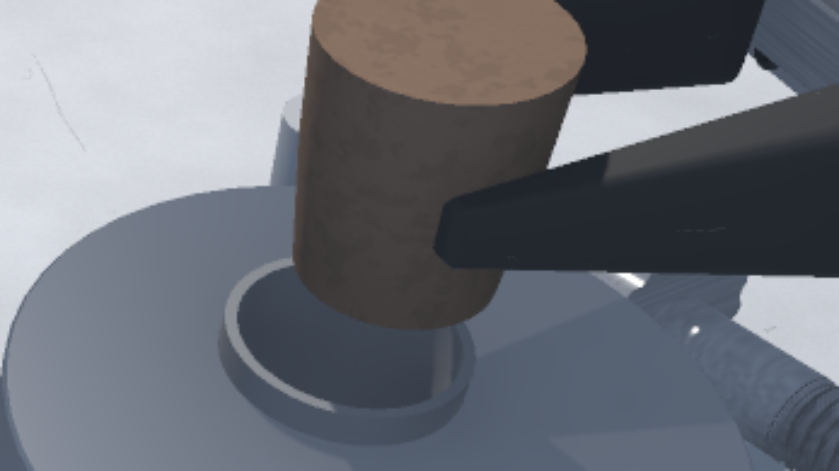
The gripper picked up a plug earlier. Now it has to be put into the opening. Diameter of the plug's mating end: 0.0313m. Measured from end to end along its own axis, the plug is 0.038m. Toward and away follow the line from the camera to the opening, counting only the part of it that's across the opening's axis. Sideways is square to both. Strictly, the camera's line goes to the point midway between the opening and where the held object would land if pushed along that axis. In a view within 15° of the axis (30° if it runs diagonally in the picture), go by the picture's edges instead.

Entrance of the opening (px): [349, 332]
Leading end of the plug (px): [393, 265]
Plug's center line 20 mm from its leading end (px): [420, 147]
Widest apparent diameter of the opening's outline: 230 px
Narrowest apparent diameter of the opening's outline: 138 px
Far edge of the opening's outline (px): [368, 269]
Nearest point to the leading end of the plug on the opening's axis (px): [371, 258]
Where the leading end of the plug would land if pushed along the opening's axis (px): [371, 339]
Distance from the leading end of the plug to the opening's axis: 3.2 mm
